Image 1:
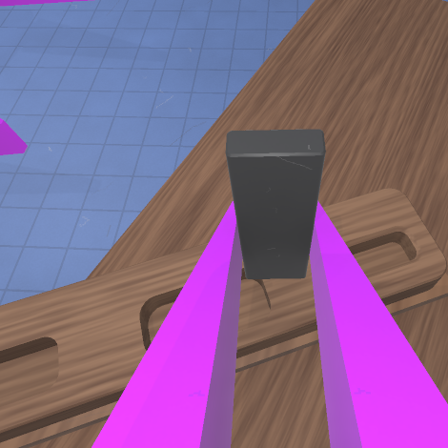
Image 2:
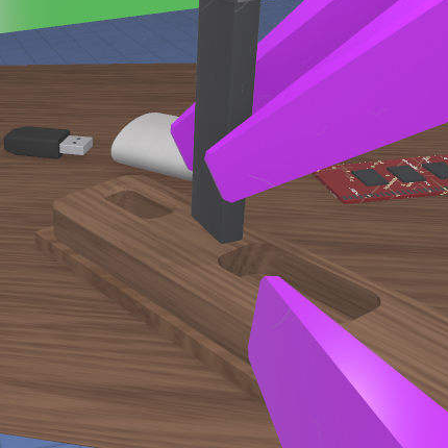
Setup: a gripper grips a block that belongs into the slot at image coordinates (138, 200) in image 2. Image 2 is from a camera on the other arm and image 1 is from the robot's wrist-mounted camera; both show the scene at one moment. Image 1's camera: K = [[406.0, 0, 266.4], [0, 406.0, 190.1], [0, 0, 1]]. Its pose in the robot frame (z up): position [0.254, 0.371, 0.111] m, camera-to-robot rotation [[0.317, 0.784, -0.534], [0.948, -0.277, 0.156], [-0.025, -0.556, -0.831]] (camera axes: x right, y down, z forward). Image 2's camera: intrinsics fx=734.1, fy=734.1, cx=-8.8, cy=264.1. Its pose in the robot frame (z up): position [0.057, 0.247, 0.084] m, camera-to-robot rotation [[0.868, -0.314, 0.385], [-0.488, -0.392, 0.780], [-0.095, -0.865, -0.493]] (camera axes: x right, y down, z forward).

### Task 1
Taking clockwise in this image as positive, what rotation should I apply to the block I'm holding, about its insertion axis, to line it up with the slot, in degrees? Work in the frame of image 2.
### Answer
-18°
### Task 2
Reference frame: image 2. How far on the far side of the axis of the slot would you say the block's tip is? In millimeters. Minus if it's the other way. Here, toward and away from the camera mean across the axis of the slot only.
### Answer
-32.0
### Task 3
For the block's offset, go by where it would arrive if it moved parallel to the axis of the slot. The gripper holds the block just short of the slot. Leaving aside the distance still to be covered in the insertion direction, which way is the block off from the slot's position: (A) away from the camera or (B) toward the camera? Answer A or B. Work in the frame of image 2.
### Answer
B
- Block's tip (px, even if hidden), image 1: (275, 269)
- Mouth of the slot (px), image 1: (381, 251)
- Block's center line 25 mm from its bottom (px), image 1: (275, 235)
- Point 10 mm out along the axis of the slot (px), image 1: (388, 238)
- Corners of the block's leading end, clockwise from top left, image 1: (247, 261), (303, 260), (304, 277), (246, 278)
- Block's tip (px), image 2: (215, 227)
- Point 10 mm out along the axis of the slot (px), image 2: (138, 174)
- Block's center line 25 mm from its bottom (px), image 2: (220, 148)
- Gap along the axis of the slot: 6.5 mm
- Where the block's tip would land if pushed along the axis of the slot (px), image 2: (214, 247)
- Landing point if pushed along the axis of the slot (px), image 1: (275, 276)
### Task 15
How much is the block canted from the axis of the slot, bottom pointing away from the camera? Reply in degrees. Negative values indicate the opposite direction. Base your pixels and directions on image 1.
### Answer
0
